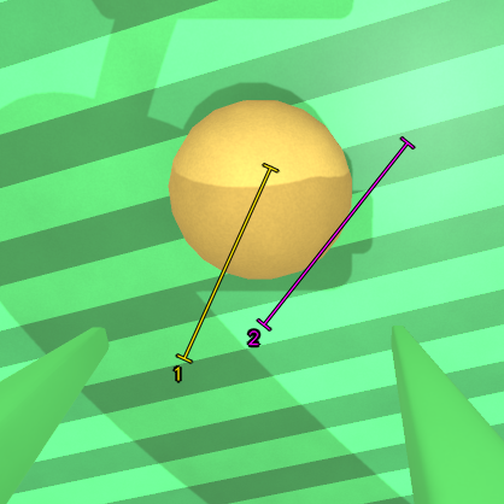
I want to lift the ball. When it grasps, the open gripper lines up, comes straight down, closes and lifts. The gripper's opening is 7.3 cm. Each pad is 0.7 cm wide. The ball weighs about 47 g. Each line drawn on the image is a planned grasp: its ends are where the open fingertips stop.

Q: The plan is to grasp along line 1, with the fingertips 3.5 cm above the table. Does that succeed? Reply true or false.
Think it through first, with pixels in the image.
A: Open fingertips: (184, 358) and (270, 167)
Way in: a finger hits the ball at (264, 185).
Answer: false
